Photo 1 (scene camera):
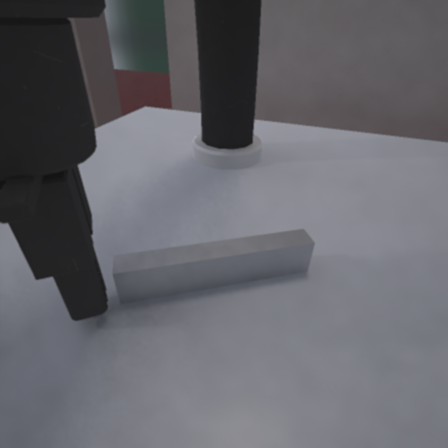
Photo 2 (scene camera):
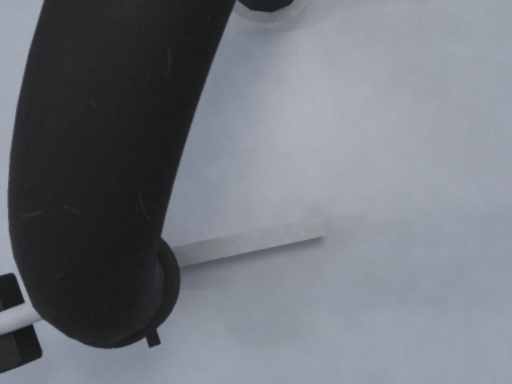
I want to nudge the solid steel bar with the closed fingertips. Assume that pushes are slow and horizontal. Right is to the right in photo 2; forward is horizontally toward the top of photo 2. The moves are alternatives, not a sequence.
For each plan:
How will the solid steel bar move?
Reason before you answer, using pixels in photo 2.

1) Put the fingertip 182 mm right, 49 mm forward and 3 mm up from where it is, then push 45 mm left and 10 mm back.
Center of mass: [244, 242]
Path: [374, 215] to [318, 227]
The line of the push goes through the center of mass.
That leaves almost no lever to turn it.
Answer: It slides along with almost no turn.

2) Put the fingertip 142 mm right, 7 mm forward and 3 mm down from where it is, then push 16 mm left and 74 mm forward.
Center of mass: [244, 242]
Path: [325, 267] to [305, 176]
Looking along the push, its line passes 60 mm right of the center of mass.
Pushing on the right turns it counterclockwise.
Answer: It slides, and turns counterclockwise by about 40° (seen from above).

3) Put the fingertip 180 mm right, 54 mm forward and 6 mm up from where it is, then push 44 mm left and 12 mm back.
Center of mass: [244, 242]
Path: [372, 208] to [318, 223]
The line of the push goes through the center of mass.
That leaves almost no lever to turn it.
Answer: It slides along with almost no turn.
